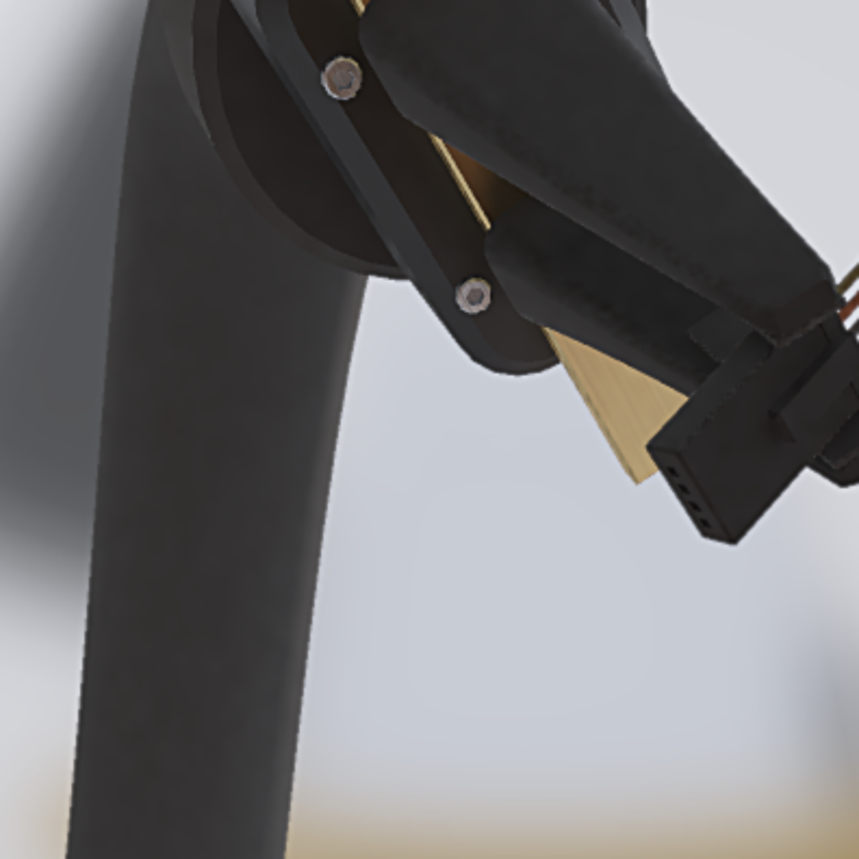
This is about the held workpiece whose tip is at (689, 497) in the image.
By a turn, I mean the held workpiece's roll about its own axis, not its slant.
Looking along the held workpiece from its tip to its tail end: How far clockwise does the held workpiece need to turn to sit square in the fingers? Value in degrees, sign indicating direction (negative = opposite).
5

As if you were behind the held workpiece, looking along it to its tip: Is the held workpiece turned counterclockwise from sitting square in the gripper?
No

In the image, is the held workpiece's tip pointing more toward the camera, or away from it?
Toward

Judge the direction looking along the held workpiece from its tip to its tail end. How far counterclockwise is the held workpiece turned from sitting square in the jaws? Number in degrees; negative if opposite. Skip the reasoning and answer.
5

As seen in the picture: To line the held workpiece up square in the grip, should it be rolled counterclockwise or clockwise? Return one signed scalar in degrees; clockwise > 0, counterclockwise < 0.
5
